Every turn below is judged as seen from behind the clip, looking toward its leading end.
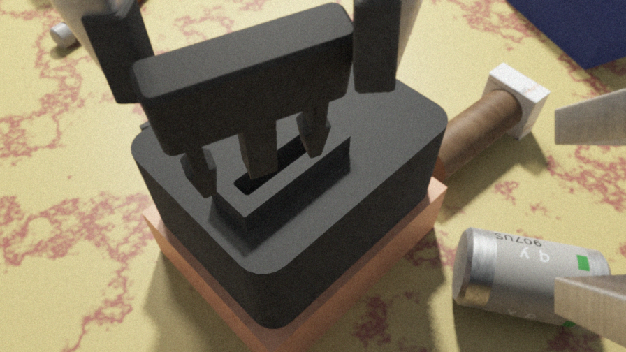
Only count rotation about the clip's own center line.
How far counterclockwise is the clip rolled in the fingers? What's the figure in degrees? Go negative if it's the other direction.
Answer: 22.9

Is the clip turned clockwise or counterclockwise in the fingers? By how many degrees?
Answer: 22.9° counterclockwise

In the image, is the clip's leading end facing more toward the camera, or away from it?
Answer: Away
